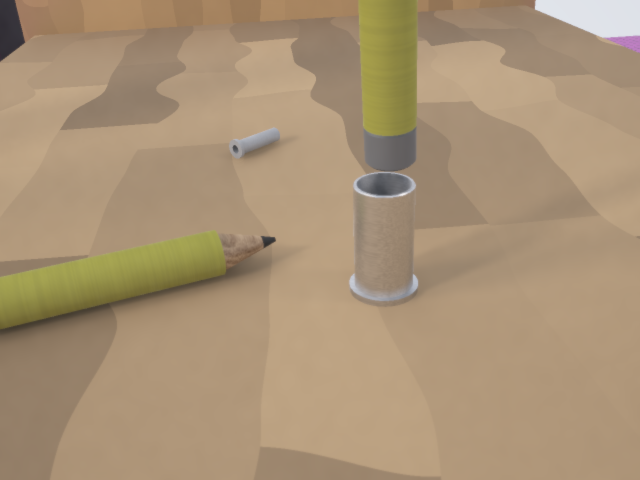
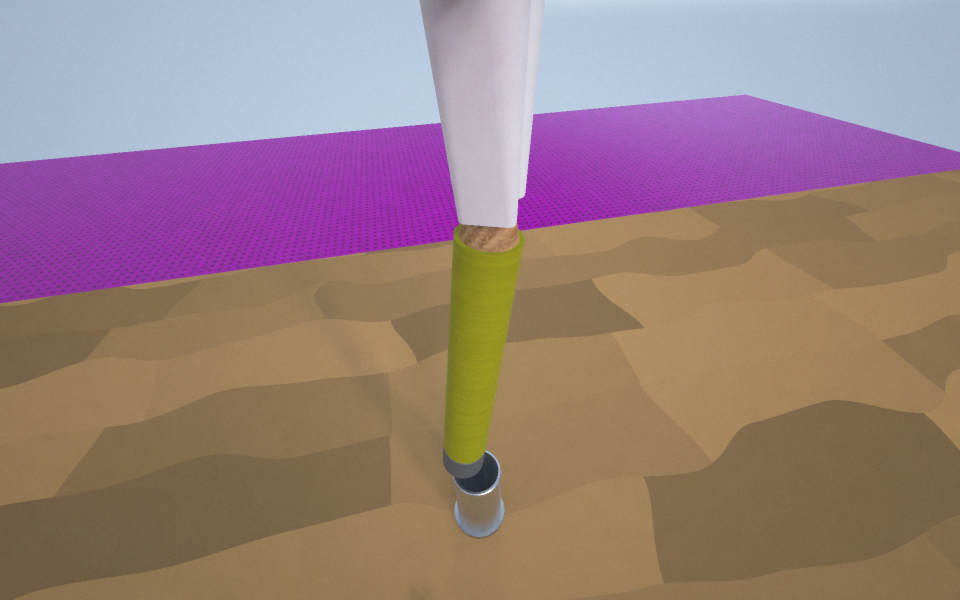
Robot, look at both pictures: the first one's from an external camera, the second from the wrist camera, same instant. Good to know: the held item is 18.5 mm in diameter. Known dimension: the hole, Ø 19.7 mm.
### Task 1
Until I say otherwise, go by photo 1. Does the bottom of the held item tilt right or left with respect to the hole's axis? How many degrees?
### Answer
1 degree right
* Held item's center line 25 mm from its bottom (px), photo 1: (389, 94)
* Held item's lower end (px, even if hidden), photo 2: (463, 459)
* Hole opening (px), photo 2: (477, 470)
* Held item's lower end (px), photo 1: (390, 160)
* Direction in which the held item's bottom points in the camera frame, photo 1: [0.07, 0.82, 0.56]
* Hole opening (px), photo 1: (384, 183)

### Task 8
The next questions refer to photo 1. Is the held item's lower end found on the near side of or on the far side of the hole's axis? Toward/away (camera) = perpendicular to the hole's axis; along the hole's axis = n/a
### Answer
Far side
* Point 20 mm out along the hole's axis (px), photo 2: (475, 447)
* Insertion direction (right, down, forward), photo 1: [0.04, 0.88, 0.47]
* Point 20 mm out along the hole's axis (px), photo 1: (384, 129)
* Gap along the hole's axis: 0.0064 m

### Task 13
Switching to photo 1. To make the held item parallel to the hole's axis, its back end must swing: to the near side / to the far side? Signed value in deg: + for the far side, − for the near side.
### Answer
6

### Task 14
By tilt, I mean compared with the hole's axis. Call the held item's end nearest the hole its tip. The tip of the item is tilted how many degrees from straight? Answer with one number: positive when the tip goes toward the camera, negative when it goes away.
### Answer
-6°
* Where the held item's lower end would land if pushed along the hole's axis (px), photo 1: (390, 176)
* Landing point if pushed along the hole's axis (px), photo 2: (463, 466)
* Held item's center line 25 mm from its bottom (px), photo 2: (466, 429)
